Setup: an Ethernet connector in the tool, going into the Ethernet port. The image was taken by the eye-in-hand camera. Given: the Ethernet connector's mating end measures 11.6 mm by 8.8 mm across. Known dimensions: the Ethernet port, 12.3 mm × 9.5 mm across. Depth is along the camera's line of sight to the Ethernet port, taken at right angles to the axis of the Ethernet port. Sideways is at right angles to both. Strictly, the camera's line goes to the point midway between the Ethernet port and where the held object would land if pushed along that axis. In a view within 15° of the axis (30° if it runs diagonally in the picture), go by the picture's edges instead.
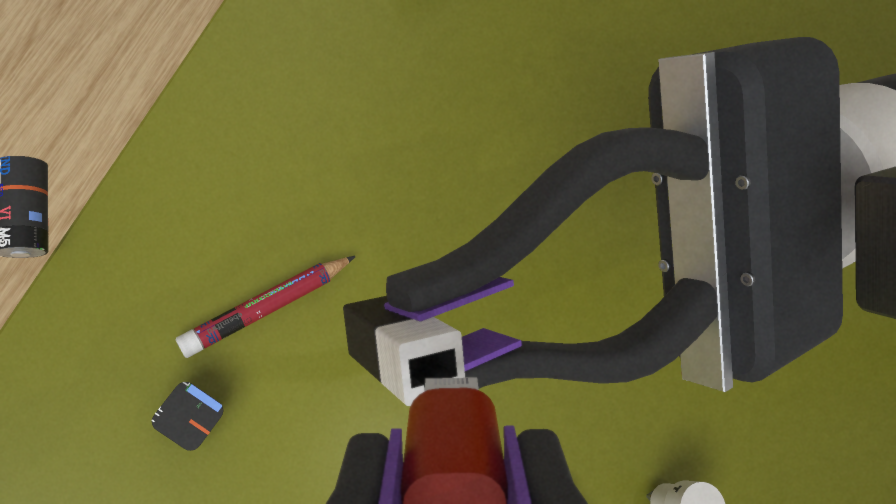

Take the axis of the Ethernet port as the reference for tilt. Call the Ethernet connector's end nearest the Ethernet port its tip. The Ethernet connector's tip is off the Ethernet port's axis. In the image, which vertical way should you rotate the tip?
Down

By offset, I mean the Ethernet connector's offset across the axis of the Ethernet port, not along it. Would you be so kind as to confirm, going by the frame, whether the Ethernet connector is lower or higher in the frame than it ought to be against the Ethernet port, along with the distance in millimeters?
Lower, 1.9 mm

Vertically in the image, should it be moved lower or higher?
Higher

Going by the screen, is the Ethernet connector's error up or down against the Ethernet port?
The error is down on the screen.

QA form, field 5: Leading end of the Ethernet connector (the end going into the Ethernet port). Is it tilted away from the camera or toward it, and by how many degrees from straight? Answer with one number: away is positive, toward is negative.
19°

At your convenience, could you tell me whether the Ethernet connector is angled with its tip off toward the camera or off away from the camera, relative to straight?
Away

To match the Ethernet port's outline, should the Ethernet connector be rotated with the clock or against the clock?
against

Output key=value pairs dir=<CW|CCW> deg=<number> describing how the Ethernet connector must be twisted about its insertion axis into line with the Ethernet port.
dir=CCW deg=4

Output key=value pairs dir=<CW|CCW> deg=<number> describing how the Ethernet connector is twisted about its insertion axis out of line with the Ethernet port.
dir=CW deg=4
